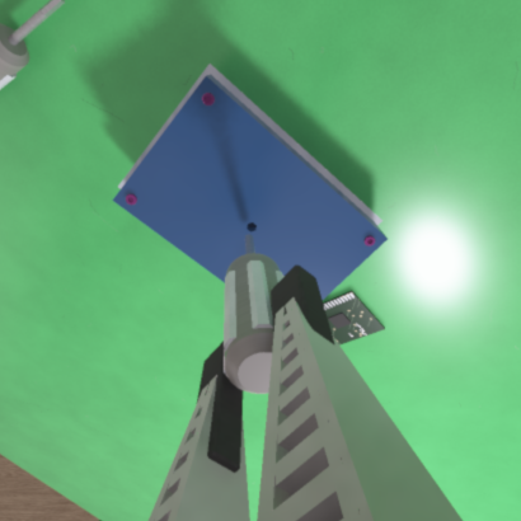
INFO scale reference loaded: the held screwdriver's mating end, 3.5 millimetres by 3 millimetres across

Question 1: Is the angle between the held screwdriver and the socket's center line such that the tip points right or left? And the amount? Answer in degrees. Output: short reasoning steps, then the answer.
Tip at (248, 237)
50 mm back along its center line: (256, 305)
If it were straight, that would be at (249, 303)
The difference has a component of 7.3 px right
At about 3.47 px/mm, that's 7.3 / 3.47 = 2.1 mm
Its rear end leans asin(2.1 / 50) = 2° that way, so its tip points left
=> Left, 2°
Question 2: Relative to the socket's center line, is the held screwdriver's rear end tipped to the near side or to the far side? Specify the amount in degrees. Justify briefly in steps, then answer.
Tip at (248, 237)
50 mm back along its center line: (256, 305)
If it were straight, that would be at (249, 303)
The difference has a component of 1.6 px to the far side
At about 2.98 px/mm, that's 1.6 / 2.98 = 0.5 mm
Its rear end leans asin(0.5 / 50) = 1° that way, so its tip points to the near side
=> Far side, 1°
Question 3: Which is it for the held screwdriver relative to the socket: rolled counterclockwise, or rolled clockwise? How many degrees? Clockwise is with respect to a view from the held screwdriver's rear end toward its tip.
Hard to tell from this view: somewhere between 15° clockwise and 22° counterclockwise. I'd look again from closer, or from another side.
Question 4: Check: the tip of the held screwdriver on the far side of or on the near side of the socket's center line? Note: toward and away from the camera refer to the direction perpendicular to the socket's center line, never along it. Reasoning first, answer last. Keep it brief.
Tip at (248, 237), socket at (251, 227)
Gap along the axis ≈ 4.6 mm
Pushed straight in, it lands at (248, 233)
Its miss has a component of 6.2 px to the far side
Scale that way ≈ 2.29 px/mm
Offset = 6.2 / 2.29 = 2.7 mm
=> Far side
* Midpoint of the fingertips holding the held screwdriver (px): (257, 322)
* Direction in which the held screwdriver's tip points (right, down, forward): [-0.05, -0.42, 0.91]
